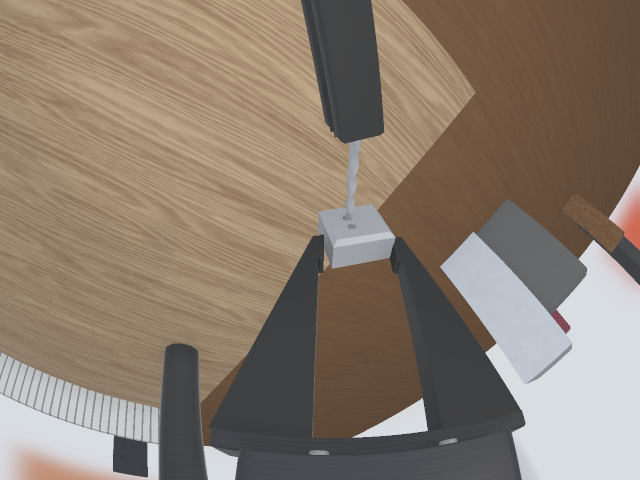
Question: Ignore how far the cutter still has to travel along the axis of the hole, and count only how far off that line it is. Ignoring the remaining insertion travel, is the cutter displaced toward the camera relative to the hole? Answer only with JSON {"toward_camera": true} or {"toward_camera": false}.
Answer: {"toward_camera": true}
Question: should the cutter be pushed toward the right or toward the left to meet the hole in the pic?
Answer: toward the right
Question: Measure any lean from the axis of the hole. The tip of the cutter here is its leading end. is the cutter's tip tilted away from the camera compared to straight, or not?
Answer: no
